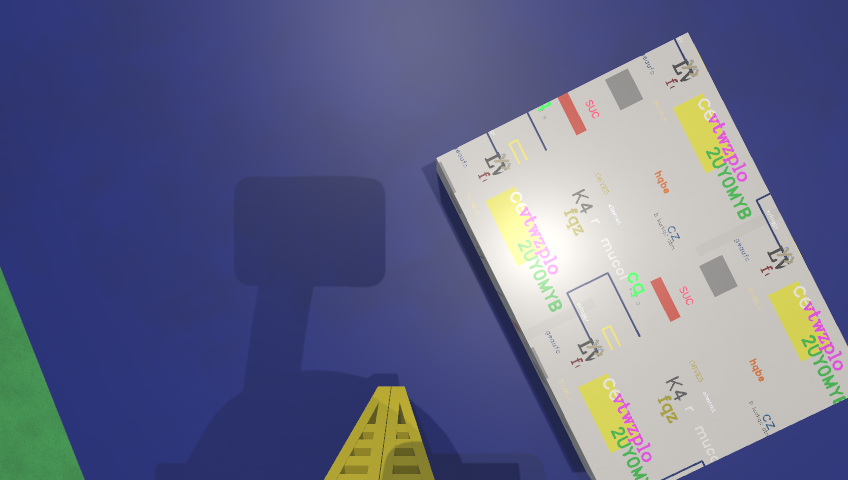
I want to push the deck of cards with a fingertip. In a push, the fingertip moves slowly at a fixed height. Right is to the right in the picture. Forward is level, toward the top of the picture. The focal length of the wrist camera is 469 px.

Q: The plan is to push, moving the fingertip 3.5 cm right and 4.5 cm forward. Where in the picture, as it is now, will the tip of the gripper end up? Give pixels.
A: (521, 231)

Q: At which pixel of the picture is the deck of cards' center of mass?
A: (633, 269)

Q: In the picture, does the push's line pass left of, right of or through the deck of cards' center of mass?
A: Left of it

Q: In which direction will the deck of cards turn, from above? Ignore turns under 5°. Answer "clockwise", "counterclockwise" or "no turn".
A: clockwise

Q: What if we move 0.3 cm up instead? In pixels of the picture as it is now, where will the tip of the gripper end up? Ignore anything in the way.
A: (391, 403)
